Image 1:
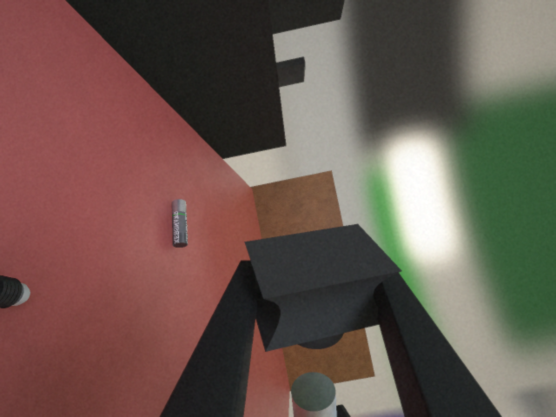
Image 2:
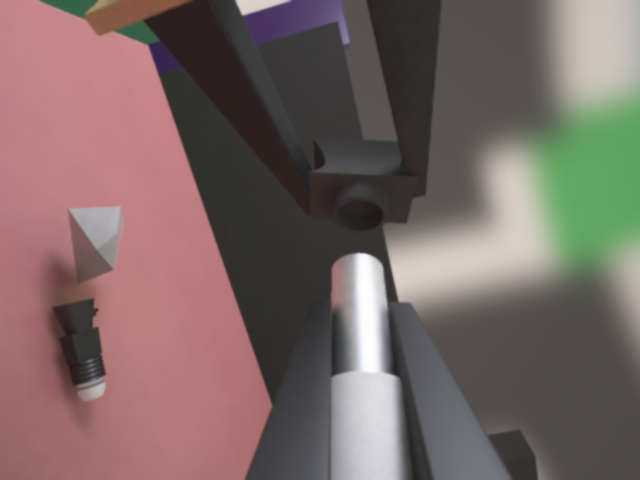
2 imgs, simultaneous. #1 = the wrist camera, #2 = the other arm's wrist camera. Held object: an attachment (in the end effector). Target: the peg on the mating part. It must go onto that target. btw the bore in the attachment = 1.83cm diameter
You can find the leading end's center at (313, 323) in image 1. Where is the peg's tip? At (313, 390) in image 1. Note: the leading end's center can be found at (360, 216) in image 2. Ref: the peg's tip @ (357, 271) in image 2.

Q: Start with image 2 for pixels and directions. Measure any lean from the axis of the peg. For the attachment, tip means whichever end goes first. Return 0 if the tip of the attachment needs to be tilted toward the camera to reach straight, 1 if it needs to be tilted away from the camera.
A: 0
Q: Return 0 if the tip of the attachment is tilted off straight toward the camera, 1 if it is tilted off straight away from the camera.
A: 1
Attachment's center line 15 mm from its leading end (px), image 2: (360, 189)
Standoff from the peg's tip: 29.8 mm
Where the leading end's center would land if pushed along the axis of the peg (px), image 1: (317, 384)
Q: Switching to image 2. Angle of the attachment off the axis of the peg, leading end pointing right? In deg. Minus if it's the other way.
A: -4
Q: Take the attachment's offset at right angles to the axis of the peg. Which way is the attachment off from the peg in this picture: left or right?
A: right
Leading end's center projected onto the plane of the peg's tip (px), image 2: (364, 274)
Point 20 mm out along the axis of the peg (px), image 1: (310, 350)
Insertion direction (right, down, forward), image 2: [-0.03, 0.70, -0.71]
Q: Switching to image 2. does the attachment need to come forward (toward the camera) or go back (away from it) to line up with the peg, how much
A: forward, 2.0 mm
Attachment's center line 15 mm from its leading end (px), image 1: (315, 291)
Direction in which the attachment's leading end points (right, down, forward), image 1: [0.00, 0.88, 0.48]
